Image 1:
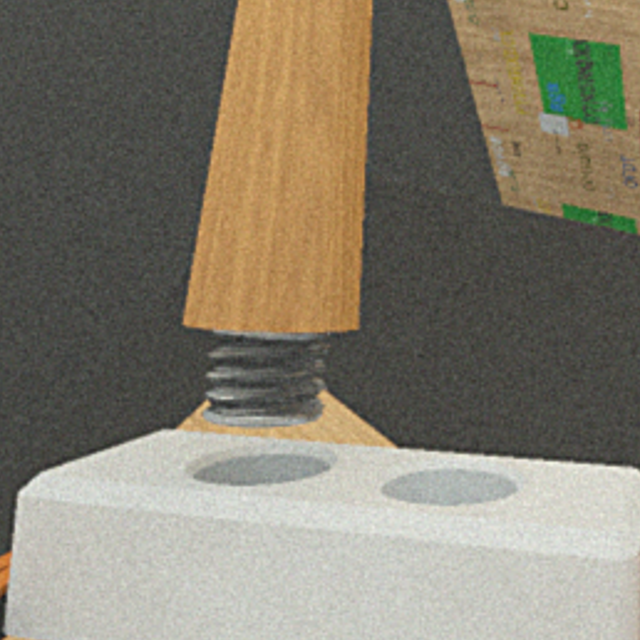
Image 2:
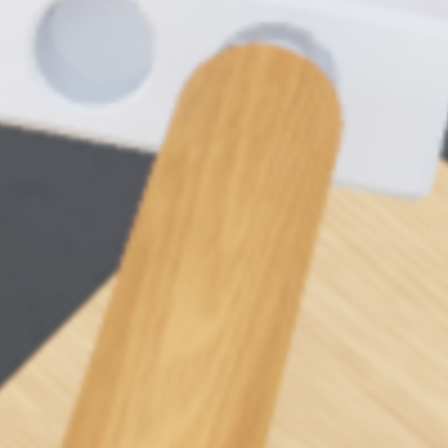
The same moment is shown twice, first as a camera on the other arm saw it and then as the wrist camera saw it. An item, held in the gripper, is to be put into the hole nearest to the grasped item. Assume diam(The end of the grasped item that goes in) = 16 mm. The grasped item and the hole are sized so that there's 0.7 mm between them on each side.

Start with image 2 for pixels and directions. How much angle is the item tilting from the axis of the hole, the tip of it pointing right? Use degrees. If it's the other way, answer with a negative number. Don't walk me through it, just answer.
0.3
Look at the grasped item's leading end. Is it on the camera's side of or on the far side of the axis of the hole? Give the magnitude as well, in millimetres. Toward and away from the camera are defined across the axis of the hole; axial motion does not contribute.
camera's side, 1.7 mm
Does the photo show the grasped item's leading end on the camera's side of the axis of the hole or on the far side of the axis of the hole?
camera's side
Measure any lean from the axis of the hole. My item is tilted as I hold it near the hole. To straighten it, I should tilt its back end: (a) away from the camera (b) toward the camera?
b
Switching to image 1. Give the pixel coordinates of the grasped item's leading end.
[263, 417]
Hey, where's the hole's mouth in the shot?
[264, 463]
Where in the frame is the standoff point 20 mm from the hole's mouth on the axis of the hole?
[274, 313]
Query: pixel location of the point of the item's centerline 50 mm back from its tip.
[301, 59]
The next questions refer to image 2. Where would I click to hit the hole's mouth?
[273, 86]
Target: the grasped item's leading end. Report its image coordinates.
[268, 89]
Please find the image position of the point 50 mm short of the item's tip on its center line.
[217, 265]
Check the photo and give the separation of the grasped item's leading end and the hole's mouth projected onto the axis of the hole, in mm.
6.4 mm
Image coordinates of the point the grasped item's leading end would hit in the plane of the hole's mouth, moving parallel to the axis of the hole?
[272, 75]
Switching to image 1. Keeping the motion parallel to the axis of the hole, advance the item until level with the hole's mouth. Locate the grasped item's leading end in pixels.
[260, 466]
